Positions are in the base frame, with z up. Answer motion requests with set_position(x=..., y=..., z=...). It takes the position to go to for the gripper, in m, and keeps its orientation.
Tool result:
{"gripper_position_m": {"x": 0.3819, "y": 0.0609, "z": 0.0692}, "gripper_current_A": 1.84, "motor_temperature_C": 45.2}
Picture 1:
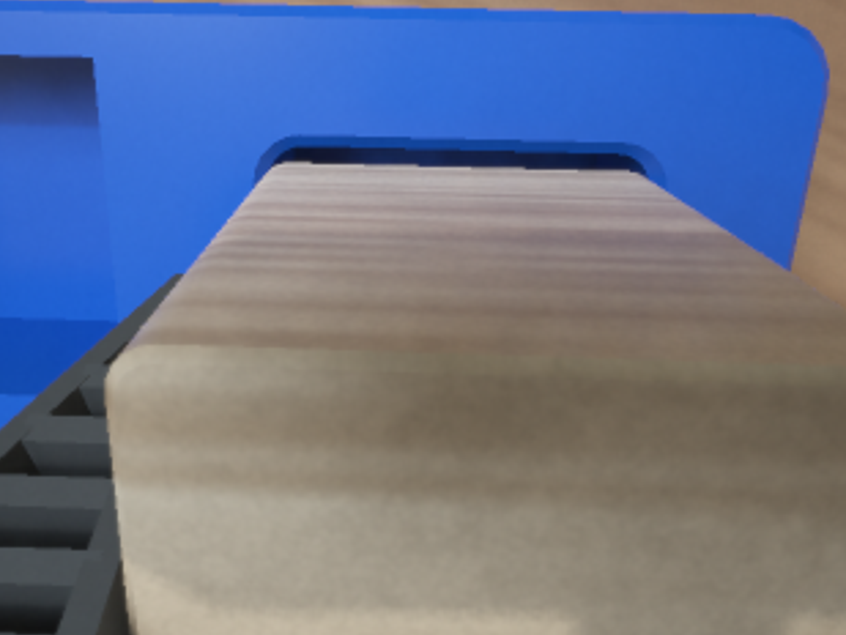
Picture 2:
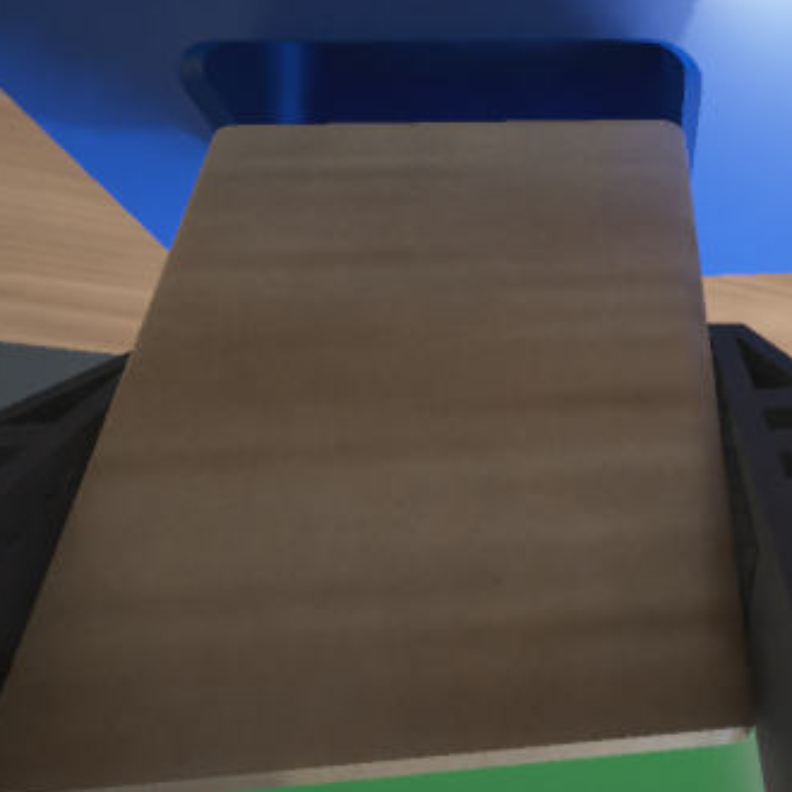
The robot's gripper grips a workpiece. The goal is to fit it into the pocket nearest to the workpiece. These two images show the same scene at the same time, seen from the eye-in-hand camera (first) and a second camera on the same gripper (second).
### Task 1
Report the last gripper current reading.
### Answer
1.84 A
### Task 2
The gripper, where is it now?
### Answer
{"x": 0.3819, "y": 0.0609, "z": 0.0692}
